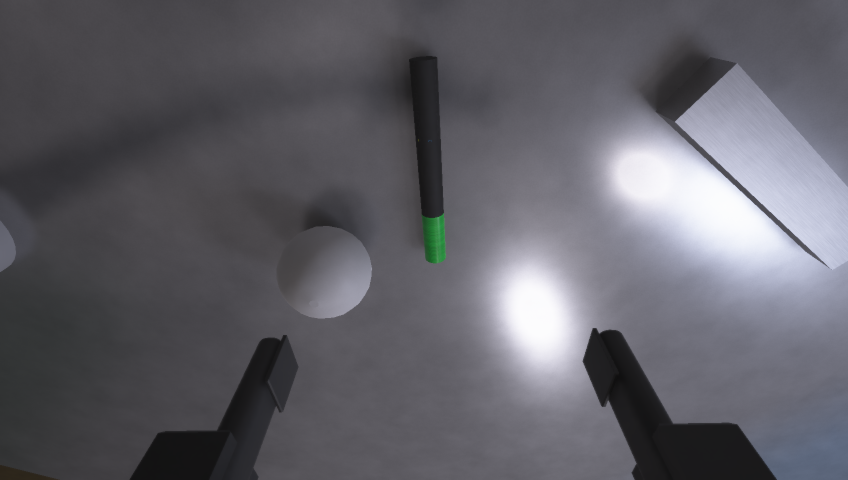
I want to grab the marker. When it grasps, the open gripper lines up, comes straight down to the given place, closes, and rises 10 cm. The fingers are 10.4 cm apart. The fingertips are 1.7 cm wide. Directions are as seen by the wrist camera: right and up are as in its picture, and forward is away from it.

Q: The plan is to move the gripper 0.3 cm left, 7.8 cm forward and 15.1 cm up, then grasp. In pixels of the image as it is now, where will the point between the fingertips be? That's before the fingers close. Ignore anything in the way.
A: (427, 39)

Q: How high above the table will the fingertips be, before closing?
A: 0.2 cm

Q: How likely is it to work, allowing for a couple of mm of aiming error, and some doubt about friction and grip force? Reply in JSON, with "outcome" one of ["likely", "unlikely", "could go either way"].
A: {"outcome": "could go either way"}

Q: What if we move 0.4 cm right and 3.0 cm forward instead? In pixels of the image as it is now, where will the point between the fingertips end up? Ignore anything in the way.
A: (445, 327)

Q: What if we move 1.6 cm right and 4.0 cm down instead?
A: (482, 460)

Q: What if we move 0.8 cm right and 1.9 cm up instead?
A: (461, 295)

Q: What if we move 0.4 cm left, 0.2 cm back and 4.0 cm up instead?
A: (426, 234)
